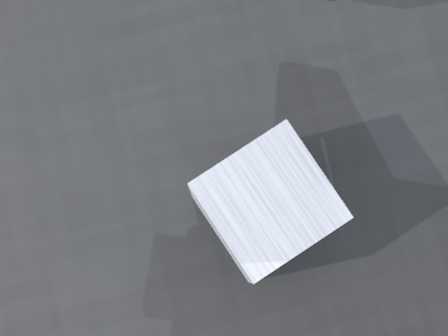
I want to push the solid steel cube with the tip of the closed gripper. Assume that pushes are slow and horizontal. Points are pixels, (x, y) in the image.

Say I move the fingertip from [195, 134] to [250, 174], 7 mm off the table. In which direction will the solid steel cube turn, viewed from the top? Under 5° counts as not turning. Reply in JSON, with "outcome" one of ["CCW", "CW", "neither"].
{"outcome": "CW"}
